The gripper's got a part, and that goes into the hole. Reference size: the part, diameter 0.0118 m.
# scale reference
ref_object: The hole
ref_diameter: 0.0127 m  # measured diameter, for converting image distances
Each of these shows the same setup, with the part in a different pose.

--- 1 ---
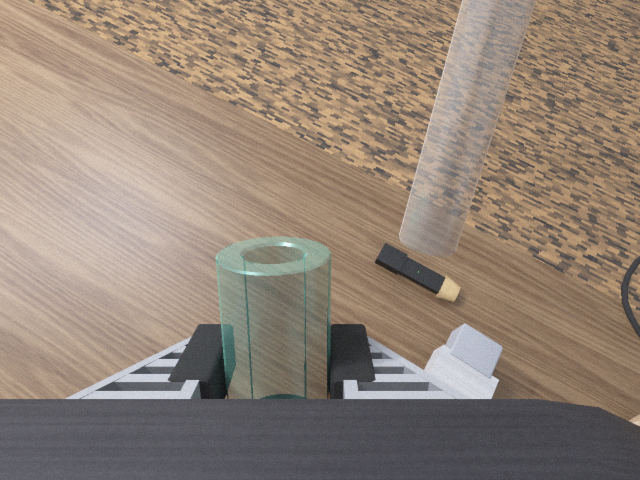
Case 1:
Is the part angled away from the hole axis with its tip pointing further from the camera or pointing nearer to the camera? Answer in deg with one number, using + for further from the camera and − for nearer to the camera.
+0.5
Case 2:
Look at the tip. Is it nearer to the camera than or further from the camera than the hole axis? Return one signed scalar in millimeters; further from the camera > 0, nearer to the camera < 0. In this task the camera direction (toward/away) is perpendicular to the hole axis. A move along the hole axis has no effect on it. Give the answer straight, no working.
+2.5
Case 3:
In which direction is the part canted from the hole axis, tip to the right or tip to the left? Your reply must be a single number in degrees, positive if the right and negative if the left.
-11.1
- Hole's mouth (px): (274, 252)
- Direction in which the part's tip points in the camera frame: [-0.19, 0.93, 0.31]

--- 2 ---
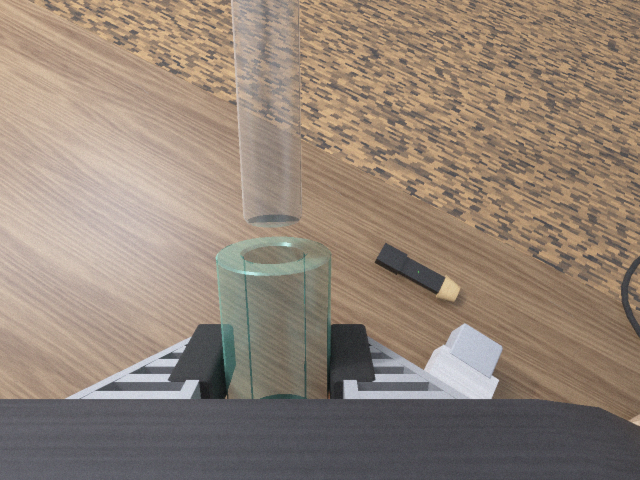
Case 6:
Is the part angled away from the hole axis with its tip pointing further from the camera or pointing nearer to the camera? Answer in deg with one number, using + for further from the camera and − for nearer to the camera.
0.0
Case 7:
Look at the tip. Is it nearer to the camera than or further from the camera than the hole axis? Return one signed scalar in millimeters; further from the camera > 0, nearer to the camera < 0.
0.0
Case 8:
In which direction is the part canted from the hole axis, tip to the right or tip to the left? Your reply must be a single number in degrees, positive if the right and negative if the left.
0.0
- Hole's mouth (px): (274, 252)
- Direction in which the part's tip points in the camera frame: [0.00, 0.96, 0.29]

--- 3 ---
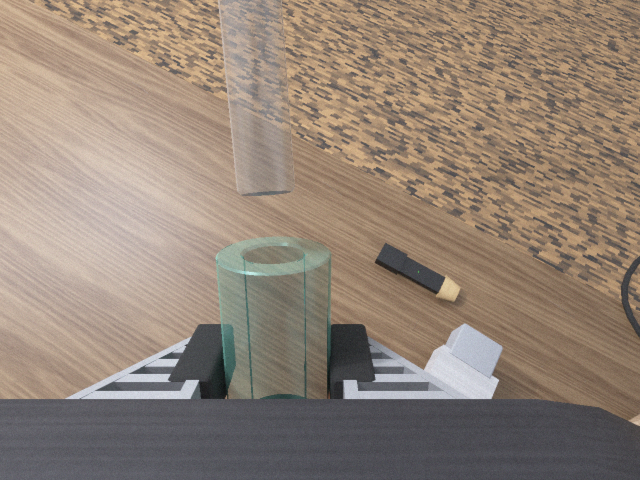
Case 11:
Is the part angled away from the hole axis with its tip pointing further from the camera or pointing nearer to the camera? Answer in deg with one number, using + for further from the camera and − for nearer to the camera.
-6.1
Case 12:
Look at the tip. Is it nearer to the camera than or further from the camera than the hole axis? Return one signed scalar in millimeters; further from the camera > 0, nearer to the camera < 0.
+2.6
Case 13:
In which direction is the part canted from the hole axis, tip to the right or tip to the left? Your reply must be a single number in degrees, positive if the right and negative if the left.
+2.7
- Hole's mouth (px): (274, 252)
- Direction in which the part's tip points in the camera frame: [0.06, 0.98, 0.20]

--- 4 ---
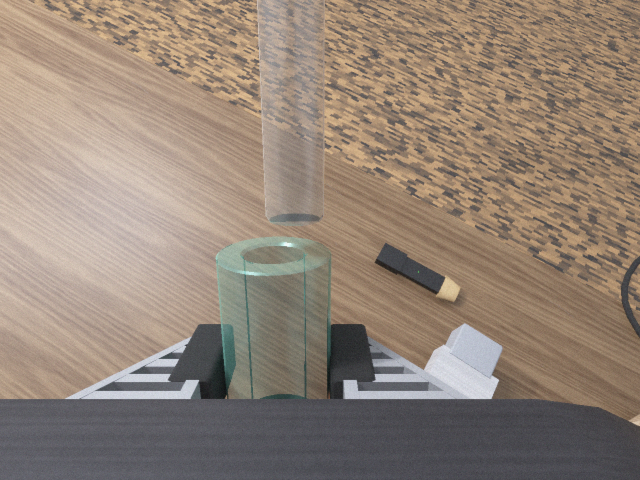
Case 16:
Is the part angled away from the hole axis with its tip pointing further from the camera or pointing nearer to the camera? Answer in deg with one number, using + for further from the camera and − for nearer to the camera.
0.0
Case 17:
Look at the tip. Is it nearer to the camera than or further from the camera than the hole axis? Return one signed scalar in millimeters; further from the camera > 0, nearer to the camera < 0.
-0.4
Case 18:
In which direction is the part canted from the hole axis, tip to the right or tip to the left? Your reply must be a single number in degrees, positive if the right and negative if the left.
0.0
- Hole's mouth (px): (274, 252)
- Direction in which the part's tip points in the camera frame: [0.00, 0.96, 0.29]

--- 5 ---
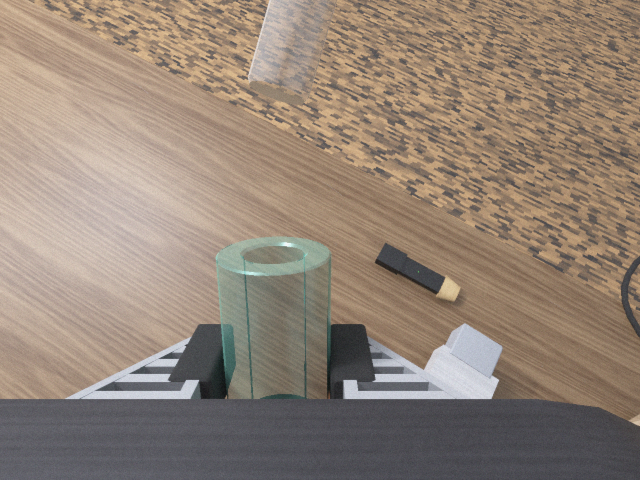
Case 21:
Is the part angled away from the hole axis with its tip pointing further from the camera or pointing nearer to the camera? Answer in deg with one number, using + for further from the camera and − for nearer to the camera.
-11.9
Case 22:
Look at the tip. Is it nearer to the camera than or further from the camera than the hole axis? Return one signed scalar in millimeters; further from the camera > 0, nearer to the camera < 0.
+0.8
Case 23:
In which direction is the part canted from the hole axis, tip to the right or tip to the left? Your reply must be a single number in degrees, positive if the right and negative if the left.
-18.0
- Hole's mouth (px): (274, 252)
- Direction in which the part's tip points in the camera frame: [-0.29, 0.96, 0.06]

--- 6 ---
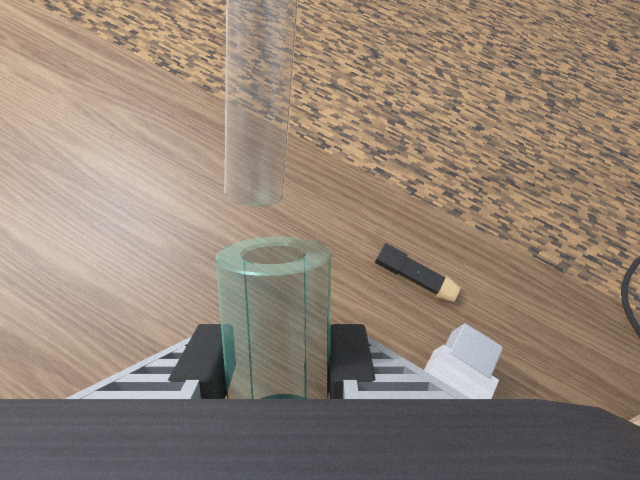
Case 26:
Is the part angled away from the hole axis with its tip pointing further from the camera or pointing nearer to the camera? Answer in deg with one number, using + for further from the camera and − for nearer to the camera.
+9.0
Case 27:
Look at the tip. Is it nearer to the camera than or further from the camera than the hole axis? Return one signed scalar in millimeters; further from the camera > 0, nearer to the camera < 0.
+2.2
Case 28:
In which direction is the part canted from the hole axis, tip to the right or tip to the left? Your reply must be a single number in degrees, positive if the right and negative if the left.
-5.1
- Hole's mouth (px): (274, 252)
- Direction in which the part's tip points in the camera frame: [-0.11, 0.90, 0.42]

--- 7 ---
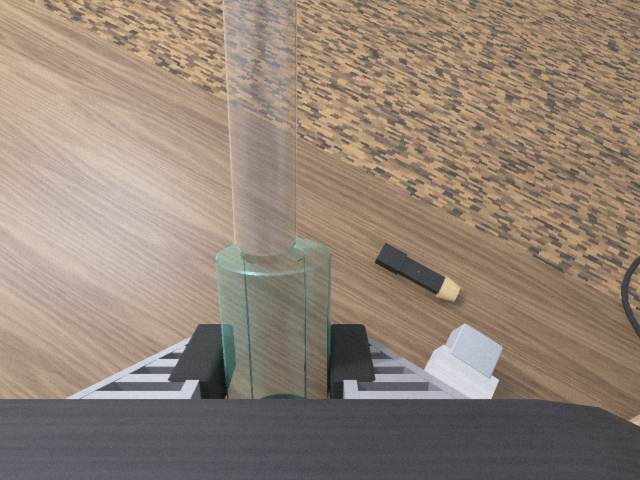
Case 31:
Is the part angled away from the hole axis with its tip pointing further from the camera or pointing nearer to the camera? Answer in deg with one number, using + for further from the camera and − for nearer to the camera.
+1.8
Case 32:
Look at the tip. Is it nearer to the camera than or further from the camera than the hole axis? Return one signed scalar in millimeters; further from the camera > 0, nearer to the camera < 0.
-5.3
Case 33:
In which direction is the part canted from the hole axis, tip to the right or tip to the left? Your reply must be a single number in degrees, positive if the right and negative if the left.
-0.9
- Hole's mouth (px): (274, 252)
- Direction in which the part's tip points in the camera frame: [-0.02, 0.95, 0.32]

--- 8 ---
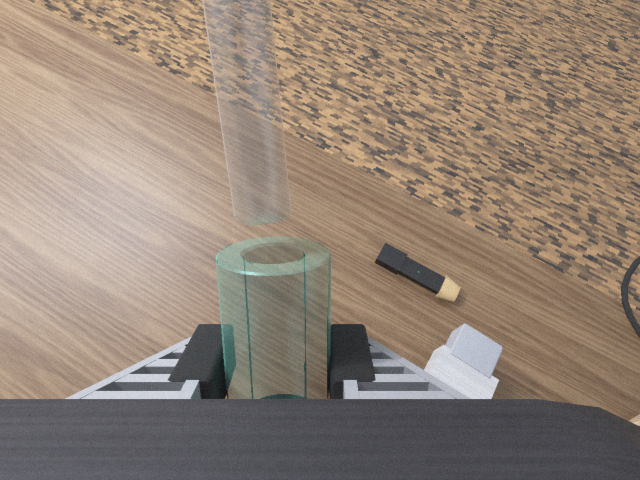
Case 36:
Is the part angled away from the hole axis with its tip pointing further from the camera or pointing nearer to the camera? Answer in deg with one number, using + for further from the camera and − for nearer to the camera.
+1.9
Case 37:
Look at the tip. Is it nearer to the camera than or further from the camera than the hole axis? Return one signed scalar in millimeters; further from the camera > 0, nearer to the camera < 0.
+2.6
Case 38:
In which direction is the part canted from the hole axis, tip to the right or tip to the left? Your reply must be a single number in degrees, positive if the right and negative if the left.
+4.4
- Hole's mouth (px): (274, 252)
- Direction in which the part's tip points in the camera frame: [0.07, 0.94, 0.33]
